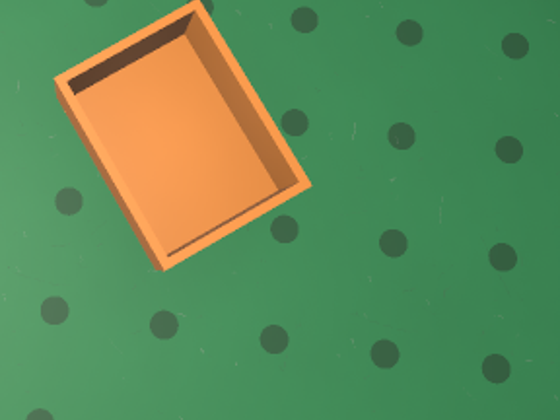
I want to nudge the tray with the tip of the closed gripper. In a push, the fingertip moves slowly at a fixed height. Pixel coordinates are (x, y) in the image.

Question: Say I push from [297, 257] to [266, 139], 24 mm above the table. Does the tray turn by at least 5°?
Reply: Yes.
